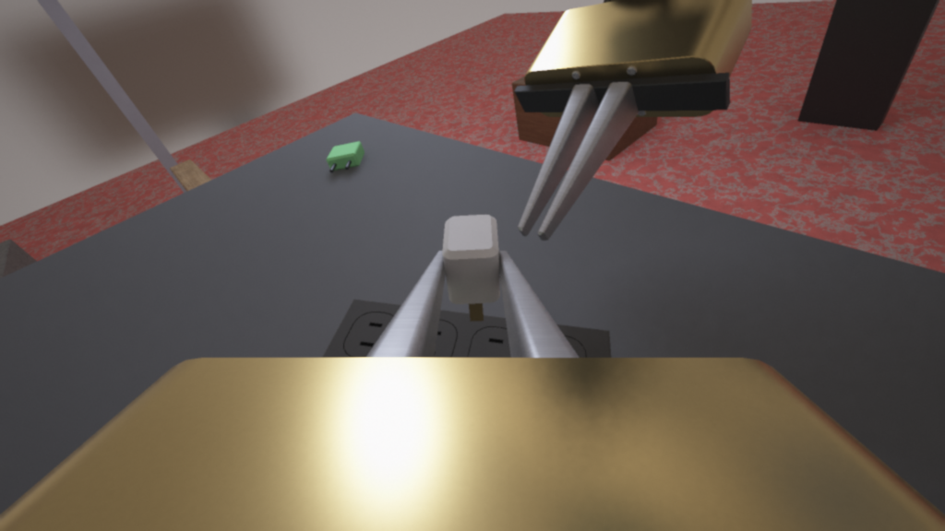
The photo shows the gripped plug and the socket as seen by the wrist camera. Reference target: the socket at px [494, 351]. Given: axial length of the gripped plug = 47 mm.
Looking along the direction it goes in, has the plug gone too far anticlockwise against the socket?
Yes
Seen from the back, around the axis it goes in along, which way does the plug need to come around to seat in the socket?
Clockwise
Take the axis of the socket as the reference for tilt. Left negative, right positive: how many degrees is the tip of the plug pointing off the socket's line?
2.0°
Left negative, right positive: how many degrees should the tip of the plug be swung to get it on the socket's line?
-2.0°
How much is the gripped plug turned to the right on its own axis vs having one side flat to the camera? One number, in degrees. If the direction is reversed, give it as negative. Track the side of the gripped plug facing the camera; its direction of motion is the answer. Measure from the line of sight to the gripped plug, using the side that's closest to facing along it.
-3.3
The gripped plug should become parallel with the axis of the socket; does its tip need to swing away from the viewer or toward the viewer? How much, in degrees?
away, 1.0 degrees
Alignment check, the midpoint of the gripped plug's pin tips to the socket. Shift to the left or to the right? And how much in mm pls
right, 8 mm
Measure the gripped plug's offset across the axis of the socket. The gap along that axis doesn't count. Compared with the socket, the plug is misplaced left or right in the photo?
Left
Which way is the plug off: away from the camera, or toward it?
away
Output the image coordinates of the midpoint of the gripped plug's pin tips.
(477, 310)
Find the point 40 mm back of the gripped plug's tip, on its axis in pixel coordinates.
(471, 245)
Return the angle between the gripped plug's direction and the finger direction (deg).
69.7 degrees
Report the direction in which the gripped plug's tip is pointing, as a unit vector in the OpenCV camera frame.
[0.07, 0.75, 0.66]
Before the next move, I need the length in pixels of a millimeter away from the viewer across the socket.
1.7
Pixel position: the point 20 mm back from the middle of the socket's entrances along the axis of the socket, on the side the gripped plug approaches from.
(494, 325)
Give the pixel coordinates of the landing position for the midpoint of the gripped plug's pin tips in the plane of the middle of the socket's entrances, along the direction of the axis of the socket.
(477, 334)
